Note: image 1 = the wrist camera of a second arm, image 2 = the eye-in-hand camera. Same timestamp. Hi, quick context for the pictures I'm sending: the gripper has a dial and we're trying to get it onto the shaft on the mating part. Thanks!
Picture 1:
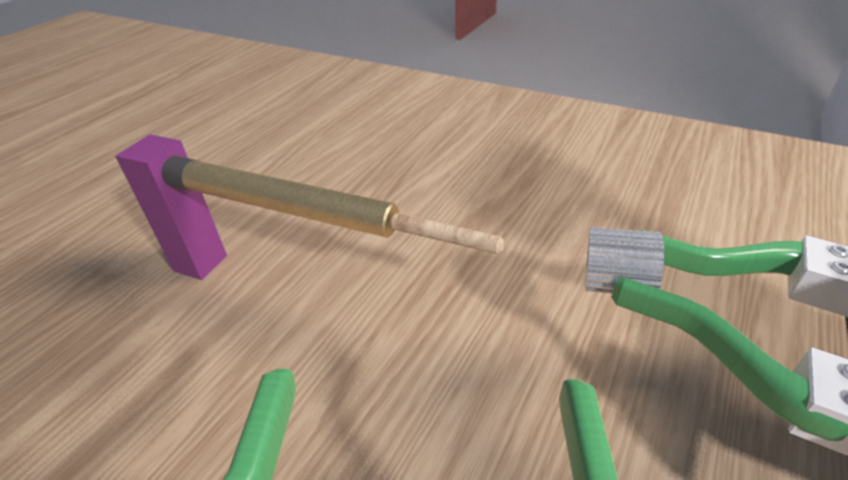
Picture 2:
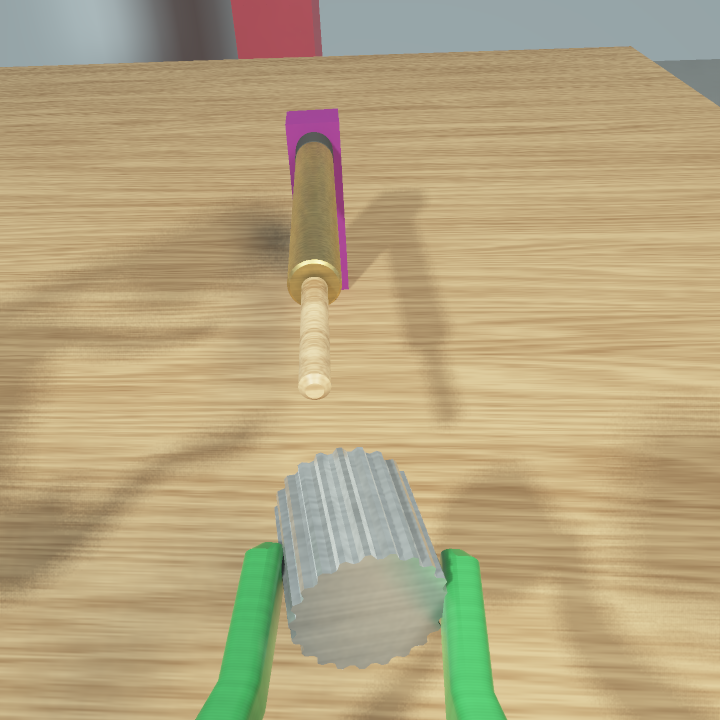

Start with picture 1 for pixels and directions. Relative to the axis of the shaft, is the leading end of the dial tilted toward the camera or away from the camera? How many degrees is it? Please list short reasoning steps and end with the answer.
If it were straight, the dial would be seen about 88° from end-on
It's seen about 92° from end-on
Its rear end leans 92 - 88 = 4° away from the camera, so its leading end points toward the camera
Final answer: toward, 4 deg

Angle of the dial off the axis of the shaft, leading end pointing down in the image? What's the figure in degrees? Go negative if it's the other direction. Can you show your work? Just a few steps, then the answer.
Leading end at [587, 259]
10 mm back along its center line: [623, 262]
If it were straight, that would be at [622, 266]
The difference has a component of 4.8 px up in the image
At about 3.42 px/mm, that's 4.8 / 3.42 = 1.4 mm
Its rear end leans asin(1.4 / 10) = 8° that way, so its leading end points down in the image
Final answer: 8

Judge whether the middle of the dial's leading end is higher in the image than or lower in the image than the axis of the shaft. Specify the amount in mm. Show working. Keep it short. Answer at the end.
Leading end at [587, 259], shaft at [502, 246]
Gap along the axis ≈ 25.0 mm
Pushed straight on, it lands at [506, 240]
Its miss has a component of 5.9 px up in the image
Scale that way ≈ 3.22 px/mm
Offset = 5.9 / 3.22 = 1.8 mm
Final answer: higher, 1.8 mm

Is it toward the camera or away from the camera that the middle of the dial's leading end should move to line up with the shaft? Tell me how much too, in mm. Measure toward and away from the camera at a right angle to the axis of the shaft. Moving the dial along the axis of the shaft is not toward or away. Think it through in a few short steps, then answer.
Picture 1: leading end at [587, 259], shaft at [502, 246]
Picture 2: leading end at [343, 502], shaft at [314, 391]
Let g be the gap along the axis, d the offset away from picture 1's camera, and s the offset downward in picture 1
s ≈ -1.8 mm
In picture 1 it looks 25.2 mm out along the axis: 0.98 g + 0.18 d = 25.2
In picture 2 it looks 3.9 mm across the axis (right is positive): 0.79 d - 0.61 s = 3.9
Solving: g = 25.1 mm, d = 3.5 mm
Final answer: toward, 3.5 mm
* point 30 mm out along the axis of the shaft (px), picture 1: [603, 269]
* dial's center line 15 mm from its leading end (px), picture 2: [363, 585]
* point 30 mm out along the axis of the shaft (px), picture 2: [315, 526]
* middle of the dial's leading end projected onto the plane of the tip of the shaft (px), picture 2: [337, 394]

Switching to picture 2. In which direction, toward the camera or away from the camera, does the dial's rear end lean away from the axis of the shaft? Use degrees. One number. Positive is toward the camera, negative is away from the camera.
4

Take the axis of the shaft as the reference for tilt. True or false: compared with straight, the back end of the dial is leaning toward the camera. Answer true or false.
true

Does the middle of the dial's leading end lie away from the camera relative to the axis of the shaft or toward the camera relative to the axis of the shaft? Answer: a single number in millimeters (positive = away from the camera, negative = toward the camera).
0.8

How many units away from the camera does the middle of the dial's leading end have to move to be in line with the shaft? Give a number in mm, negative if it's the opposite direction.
-0.8
